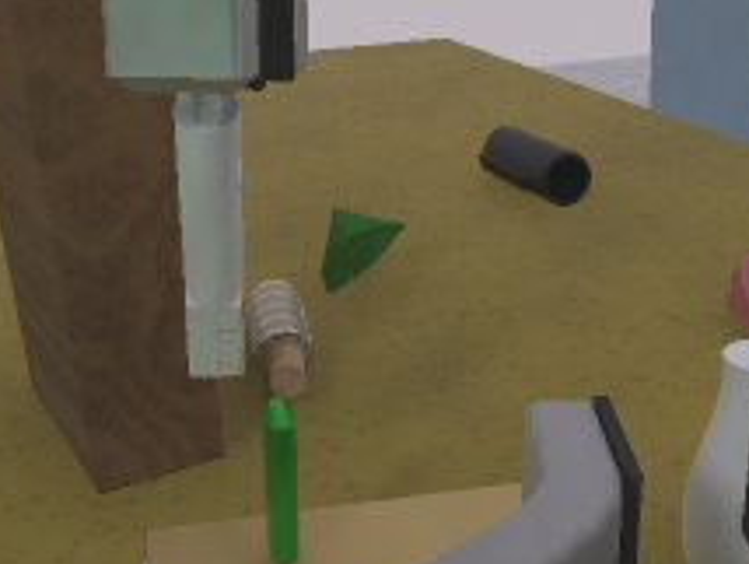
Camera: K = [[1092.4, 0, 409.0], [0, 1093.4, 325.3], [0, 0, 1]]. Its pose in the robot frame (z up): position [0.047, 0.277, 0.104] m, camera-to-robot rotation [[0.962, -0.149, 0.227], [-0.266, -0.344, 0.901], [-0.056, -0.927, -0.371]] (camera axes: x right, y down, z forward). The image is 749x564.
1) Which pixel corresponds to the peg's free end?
(278, 408)
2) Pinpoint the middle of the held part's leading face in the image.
(217, 349)
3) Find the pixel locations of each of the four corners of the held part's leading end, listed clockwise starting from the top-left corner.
(193, 324), (244, 323), (244, 376), (189, 377)
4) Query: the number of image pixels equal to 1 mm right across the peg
6.9
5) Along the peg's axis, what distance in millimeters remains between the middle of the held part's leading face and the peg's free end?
3.0 mm
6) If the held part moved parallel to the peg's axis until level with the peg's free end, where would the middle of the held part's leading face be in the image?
(218, 367)
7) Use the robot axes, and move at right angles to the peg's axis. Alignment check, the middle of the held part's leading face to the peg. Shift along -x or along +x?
+x
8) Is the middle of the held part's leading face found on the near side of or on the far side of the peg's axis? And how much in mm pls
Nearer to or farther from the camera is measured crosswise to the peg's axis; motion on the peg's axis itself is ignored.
far side, 16.5 mm
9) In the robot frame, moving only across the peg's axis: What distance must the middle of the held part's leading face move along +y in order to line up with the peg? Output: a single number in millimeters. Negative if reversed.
-17.4
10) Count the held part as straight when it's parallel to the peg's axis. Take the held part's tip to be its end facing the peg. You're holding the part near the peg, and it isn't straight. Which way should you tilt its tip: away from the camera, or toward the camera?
toward
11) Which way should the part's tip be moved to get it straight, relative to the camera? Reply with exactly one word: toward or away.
toward
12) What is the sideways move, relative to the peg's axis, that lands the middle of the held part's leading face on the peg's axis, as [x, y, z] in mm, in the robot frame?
[6.7, -17.4, -0.5]
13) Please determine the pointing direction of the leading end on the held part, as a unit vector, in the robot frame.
[-0.05, 0.27, -0.96]
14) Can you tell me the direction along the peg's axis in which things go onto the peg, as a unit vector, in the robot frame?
[-0.07, 0.00, -1.00]
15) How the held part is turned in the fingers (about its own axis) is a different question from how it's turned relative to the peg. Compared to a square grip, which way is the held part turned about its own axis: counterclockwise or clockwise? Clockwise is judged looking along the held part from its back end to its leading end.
counterclockwise
